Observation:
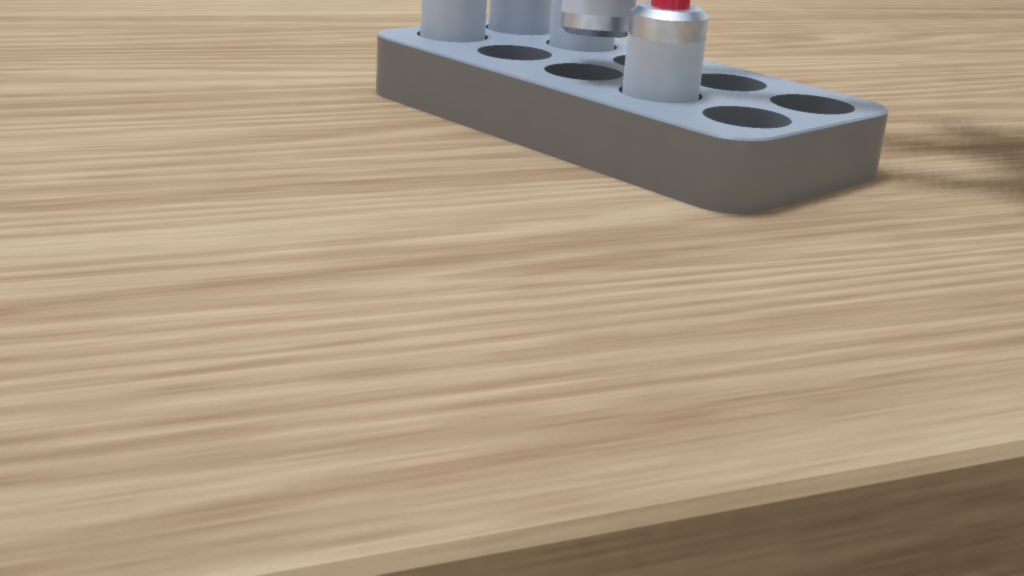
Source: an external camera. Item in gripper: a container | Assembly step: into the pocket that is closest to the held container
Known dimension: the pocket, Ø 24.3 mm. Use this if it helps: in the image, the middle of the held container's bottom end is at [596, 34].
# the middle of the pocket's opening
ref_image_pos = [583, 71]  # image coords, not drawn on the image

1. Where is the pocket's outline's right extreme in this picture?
[623, 74]
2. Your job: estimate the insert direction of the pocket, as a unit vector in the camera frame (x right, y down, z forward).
[-0.07, 0.93, 0.37]
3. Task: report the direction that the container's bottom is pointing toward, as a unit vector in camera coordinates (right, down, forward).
[-0.07, 0.96, 0.27]
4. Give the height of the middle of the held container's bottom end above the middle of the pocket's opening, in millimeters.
12
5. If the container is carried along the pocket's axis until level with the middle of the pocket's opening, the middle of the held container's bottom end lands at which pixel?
[592, 73]
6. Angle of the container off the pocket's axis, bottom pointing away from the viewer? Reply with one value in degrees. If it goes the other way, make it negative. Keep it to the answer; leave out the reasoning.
-6.2
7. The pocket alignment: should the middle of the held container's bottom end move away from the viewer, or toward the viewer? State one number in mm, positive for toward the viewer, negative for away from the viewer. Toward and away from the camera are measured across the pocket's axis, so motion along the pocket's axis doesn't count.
-1
